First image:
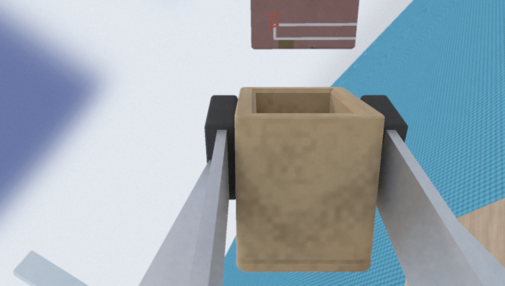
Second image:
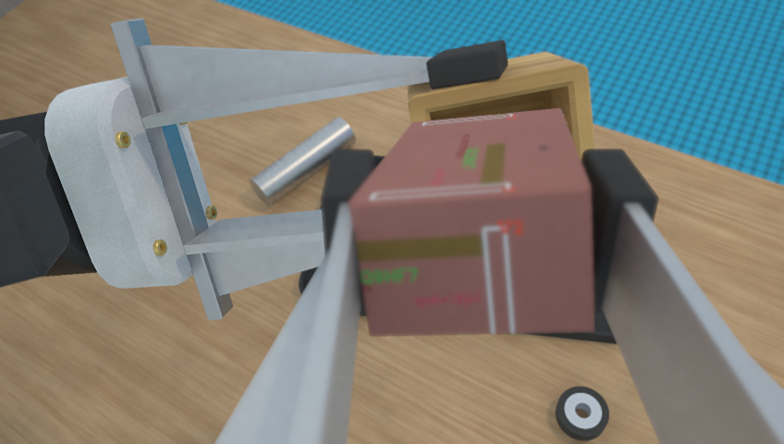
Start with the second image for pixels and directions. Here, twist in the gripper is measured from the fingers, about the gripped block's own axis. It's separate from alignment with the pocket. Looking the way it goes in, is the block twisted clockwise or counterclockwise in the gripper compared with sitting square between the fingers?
It's twisted counterclockwise in the gripper.

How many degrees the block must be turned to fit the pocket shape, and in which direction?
3.6° counterclockwise

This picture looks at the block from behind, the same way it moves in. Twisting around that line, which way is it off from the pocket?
Clockwise.

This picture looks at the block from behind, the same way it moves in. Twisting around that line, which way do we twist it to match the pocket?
Counterclockwise.

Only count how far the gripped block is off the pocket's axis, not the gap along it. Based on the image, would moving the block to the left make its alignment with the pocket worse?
Yes

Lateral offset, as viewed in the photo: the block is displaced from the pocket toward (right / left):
Left

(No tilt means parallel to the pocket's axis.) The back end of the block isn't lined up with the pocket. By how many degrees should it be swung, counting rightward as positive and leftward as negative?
+9.6°
